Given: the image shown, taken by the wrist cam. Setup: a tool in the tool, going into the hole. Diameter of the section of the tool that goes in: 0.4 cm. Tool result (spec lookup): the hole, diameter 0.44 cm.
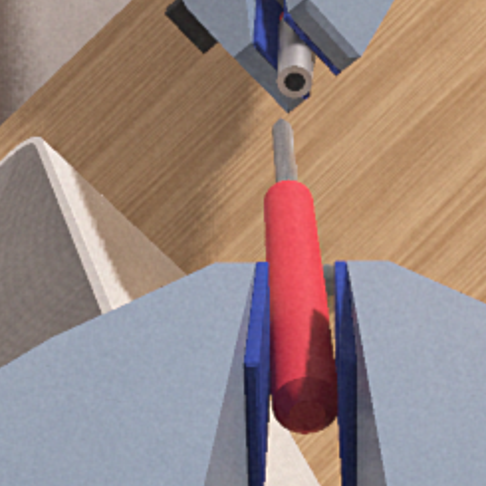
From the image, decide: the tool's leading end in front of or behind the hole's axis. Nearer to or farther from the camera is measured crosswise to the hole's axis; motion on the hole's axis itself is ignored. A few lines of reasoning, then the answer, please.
Tip at [281, 119], hole at [294, 81]
Gap along the axis ≈ 11.3 mm
Pushed straight in, it lands at [281, 93]
Its miss has a component of 12.4 px away from the viewer
Scale that way ≈ 4.37 px/mm
Offset = 12.4 / 4.37 = 2.8 mm
=> behind

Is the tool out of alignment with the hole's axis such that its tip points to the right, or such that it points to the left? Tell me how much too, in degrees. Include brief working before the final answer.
Tip at [281, 119]
50 mm back along its center line: [290, 226]
If it were straight, that would be at [277, 263]
The difference has a component of 12.8 px to the right
At about 6.16 px/mm, that's 12.8 / 6.16 = 2.1 mm
Its tail end leans asin(2.1 / 50) = 2° that way, so its tip points to the left
=> 2° left

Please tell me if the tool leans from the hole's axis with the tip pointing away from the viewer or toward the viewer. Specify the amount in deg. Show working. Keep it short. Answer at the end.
If it were straight, the tool would be seen about 28° from end-on
It's seen about 20° from end-on
Its tail end leans 28 - 20 = 8° toward the viewer, so its tip points away from the viewer
=> 8° away
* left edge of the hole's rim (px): [284, 81]
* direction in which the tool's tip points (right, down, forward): [-0.06, -0.47, 0.88]
